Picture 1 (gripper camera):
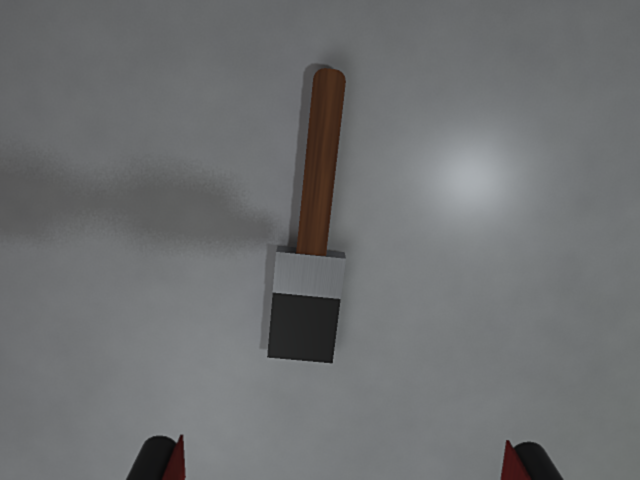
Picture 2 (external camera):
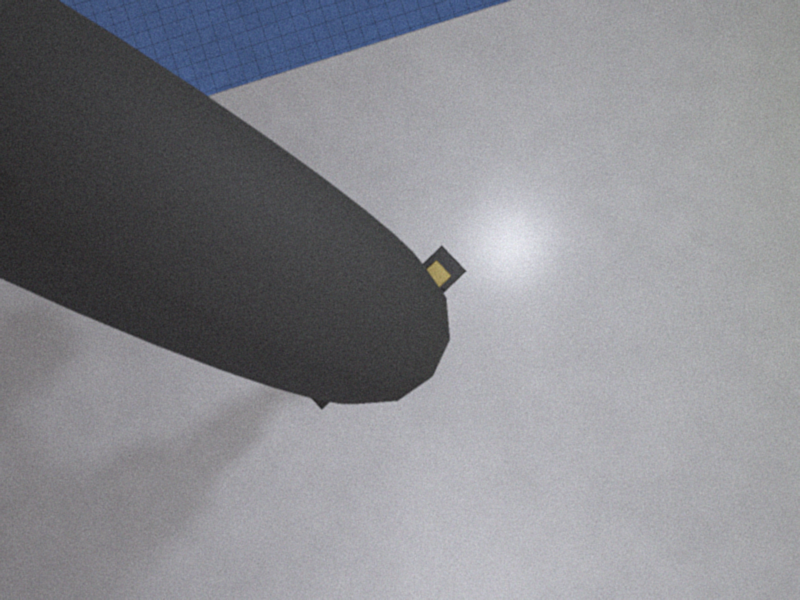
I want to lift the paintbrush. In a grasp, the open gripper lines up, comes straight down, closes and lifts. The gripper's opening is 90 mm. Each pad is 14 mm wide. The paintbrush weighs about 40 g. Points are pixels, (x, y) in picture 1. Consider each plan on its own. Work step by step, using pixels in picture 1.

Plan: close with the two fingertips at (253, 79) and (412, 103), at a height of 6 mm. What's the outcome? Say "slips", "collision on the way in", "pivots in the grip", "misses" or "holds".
Way in: clear.
The fingers overlap it by 6 mm from their tips.
Width at the pads: 17 mm
Once gripped, the pads press on it head-on.
Weight: about 40 g
Center of mass: (311, 249), 93 mm horizontally from the middle of where it's gripped
The pads can hold that.
Answer: holds

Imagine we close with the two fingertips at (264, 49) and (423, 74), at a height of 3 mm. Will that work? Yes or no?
Way in: clear.
The fingers overlap it by 9 mm from their tips.
They only catch its edge, so the first finger pushes it aside.
Answer: No

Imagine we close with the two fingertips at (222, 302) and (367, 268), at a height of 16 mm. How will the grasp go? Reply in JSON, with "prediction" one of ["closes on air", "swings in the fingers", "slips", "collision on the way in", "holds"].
Way in: clear.
Between the pads: nothing. They close 3 mm short of it.
Answer: {"prediction": "closes on air"}
